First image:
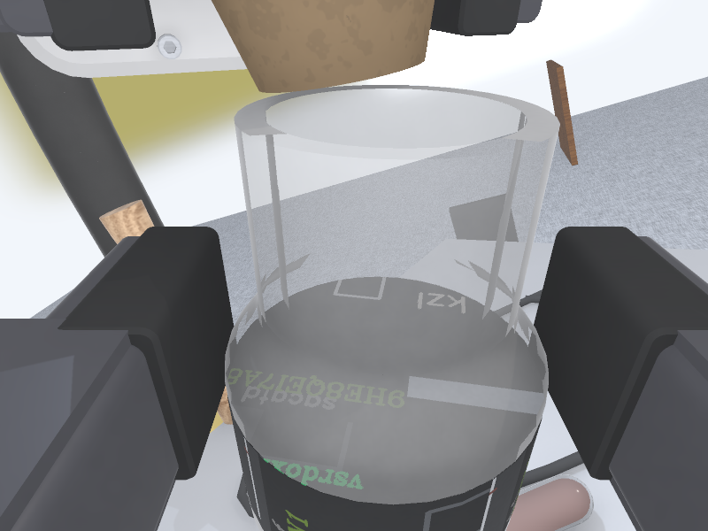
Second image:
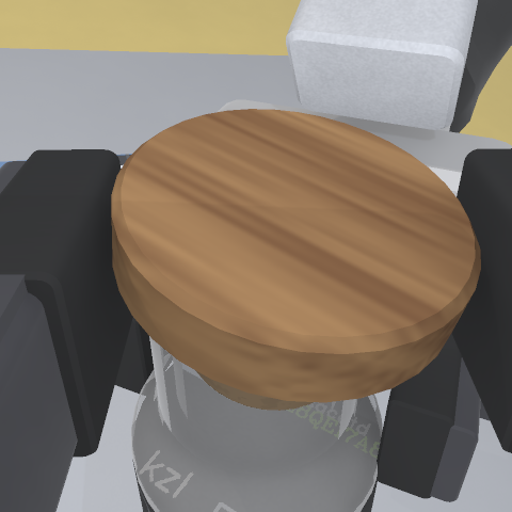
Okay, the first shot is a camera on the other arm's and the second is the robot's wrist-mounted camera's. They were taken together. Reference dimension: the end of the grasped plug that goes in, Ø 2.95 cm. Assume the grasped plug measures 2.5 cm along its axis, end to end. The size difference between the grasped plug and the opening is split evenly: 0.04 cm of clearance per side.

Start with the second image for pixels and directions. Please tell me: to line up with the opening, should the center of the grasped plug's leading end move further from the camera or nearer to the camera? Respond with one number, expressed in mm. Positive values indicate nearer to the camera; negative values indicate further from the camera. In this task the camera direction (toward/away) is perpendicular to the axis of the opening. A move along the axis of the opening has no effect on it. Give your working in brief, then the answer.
The second image: leading end at [266, 333], opening at [257, 279]
The first image: leading end at [340, 73], opening at [393, 111]
Let g be the gap along the axis, d the offset away from the second image's camera, and s the offset to the right in the second image
s ≈ 1.5 mm
In the second image it looks -7.4 mm out along the axis: 0.75 g + 0.66 d - 0.01 s = -7.4
In the first image it looks 4.9 mm out along the axis: 0.98 g - 0.19 d - 0.09 s = 4.9
Solving: g = 2.4 mm, d = -14.0 mm
=> -14.0
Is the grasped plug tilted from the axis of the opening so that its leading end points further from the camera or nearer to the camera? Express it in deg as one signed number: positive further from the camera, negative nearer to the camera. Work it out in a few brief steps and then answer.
If it were straight, the grasped plug would be seen about 44° from end-on
It's seen about 40° from end-on
Its back end leans 44 - 40 = 4° nearer to the camera, so its leading end points further from the camera
=> 4
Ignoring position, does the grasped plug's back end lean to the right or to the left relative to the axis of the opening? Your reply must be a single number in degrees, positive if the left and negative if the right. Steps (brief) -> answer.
Leading end at [266, 333]
20 mm back along its center line: [292, 225]
If it were straight, that would be at [268, 215]
The difference has a component of 23.5 px to the right
At about 8.39 px/mm, that's 23.5 / 8.39 = 2.8 mm
Its back end leans asin(2.8 / 20) = 8° that way, so its leading end points to the left
=> -8
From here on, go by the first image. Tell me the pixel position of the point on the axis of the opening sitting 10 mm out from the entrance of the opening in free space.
[397, 14]
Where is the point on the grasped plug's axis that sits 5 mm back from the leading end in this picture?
[334, 33]
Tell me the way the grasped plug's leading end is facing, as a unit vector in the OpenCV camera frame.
[0.16, 0.86, 0.48]
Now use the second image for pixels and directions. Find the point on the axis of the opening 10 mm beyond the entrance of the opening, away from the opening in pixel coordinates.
[257, 229]
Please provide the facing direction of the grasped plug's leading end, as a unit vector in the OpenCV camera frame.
[-0.14, 0.79, 0.59]
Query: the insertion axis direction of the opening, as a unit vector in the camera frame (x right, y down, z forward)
[0.00, 0.85, 0.53]
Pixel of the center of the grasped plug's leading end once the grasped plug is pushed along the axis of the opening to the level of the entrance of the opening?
[266, 345]
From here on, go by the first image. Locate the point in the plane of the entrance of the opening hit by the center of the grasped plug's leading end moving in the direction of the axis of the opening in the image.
[341, 91]
